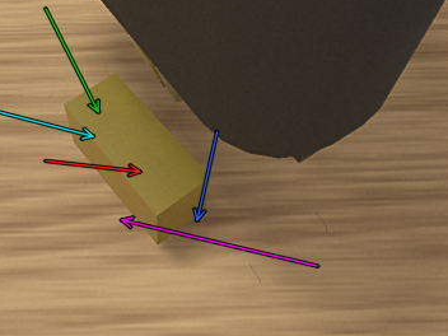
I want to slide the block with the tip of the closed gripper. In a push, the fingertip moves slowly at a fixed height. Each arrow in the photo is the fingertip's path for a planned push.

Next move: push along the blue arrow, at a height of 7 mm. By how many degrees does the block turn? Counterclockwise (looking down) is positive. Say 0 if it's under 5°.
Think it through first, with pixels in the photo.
The push goes from [217, 131] to [197, 220].
In the photo, it goes mostly down.
The center of mass is at [136, 158]. Projected to the push's height, it's at [136, 166].
The push's line passes right of the center of mass.
Pushing down, right of the center of mass, turns it clockwise.
Answer: -31
